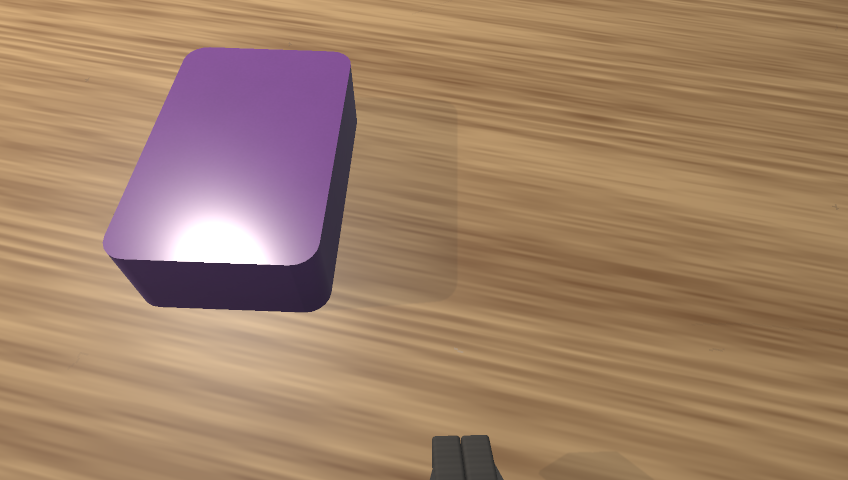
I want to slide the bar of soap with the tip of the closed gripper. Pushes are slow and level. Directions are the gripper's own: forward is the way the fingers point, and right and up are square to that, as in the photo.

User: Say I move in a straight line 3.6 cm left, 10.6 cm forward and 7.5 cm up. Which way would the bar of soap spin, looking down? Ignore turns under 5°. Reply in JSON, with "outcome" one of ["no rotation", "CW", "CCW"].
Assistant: {"outcome": "CCW"}

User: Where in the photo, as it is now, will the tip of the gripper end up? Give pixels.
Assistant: [330, 54]
